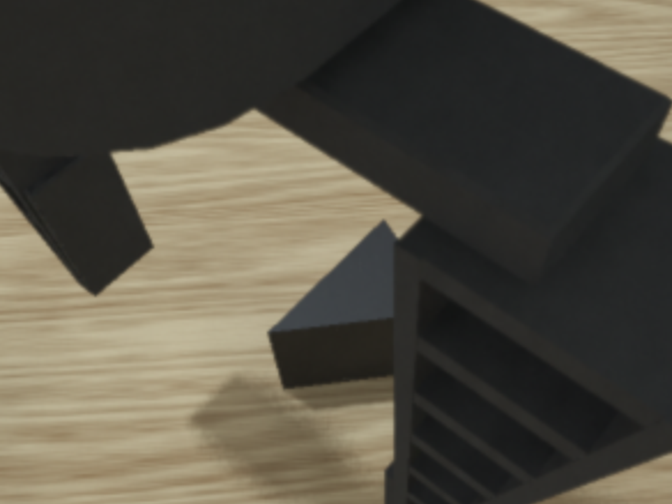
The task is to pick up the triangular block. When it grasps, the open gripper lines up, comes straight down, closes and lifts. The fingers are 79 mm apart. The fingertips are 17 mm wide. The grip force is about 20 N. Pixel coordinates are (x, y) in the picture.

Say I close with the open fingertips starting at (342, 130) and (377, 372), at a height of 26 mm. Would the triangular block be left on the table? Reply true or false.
false
